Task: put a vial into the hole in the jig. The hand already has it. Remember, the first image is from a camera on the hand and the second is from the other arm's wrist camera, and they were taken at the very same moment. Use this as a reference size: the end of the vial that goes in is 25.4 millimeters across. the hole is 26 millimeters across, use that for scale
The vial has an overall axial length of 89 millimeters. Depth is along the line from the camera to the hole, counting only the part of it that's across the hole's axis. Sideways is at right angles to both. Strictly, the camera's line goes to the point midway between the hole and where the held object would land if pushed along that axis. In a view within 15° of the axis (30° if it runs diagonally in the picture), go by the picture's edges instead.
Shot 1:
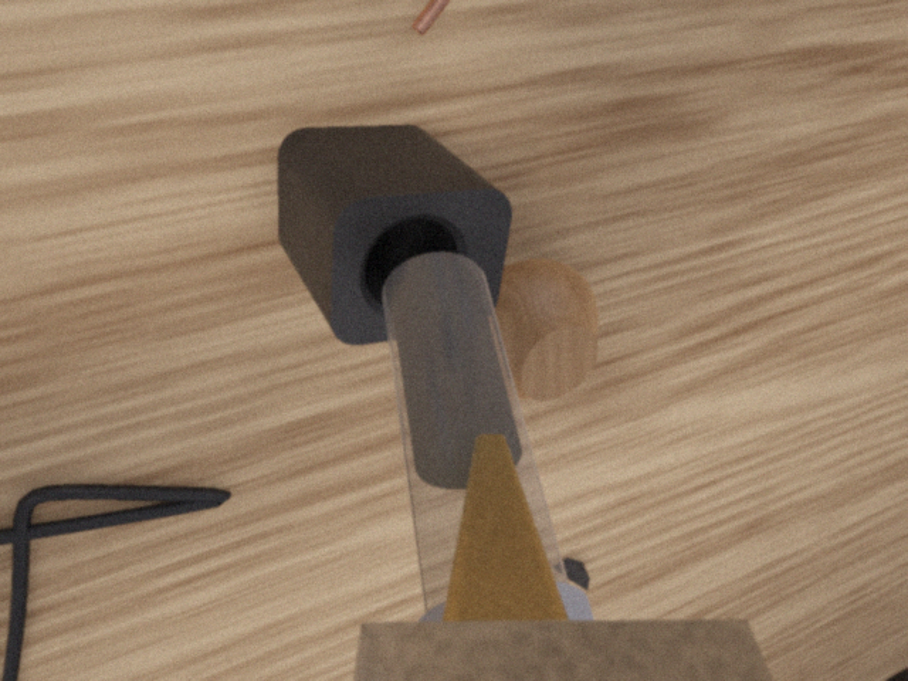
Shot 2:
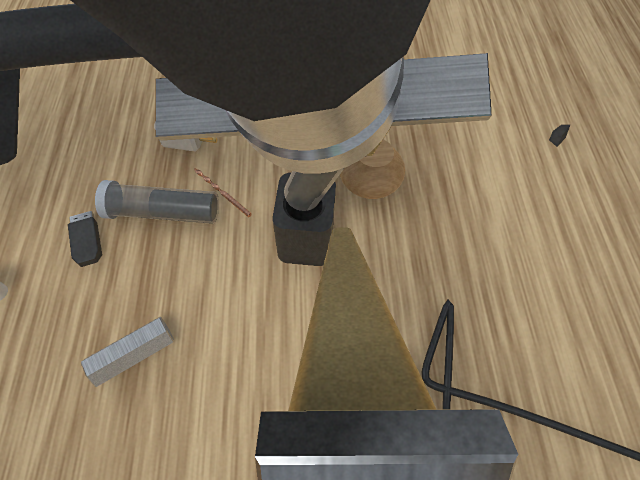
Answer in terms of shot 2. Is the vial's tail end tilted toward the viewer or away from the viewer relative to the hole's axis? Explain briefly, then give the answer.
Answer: Tip at [302, 193]
30 mm back along its center line: [312, 177]
If it were straight, that would be at [301, 165]
The difference has a component of 10.5 px toward the viewer
At about 1.28 px/mm, that's 10.5 / 1.28 = 8.2 mm
Its tail end leans asin(8.2 / 30) = 16° that way, so its tip points away from the viewer
=> toward
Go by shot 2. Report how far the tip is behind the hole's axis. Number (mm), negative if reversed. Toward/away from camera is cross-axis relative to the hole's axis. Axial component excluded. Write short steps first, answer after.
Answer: Shot 2: tip at [302, 193], hole at [304, 203]
Shot 1: tip at [434, 289], hole at [415, 269]
Let g be the gap along the axis, d the offset away from shot 2's camera, and s the offset to the right in shot 2
s ≈ -1.0 mm
In shot 2 it looks 6.9 mm out along the axis: 0.56 g + 0.83 d = 6.9
In shot 1 it looks 0.3 mm across the axis (right is positive): 0.85 d - 0.53 s = 0.3
Solving: g = 12.7 mm, d = -0.3 mm
=> -0.3
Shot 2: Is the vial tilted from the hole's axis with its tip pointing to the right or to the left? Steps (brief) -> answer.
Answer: Tip at [302, 193]
30 mm back along its center line: [312, 177]
If it were straight, that would be at [301, 165]
The difference has a component of 10.3 px to the right
At about 1.62 px/mm, that's 10.3 / 1.62 = 6.4 mm
Its tail end leans asin(6.4 / 30) = 12° that way, so its tip points to the left
=> left
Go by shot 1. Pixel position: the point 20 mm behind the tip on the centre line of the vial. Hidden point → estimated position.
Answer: [446, 351]
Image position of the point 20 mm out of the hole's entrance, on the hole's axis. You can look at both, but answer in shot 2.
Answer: [303, 186]
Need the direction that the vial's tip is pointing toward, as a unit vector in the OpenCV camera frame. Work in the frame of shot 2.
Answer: [-0.23, 0.24, 0.94]
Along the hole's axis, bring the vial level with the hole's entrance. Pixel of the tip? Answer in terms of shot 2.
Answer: [302, 203]
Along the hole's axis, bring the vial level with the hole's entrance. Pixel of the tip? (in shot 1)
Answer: [414, 265]
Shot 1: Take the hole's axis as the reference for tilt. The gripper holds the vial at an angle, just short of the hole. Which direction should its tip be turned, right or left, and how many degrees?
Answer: Left, 20 degrees
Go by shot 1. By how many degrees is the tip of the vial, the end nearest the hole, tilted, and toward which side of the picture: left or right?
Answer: 20° to the right
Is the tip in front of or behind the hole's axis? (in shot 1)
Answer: in front
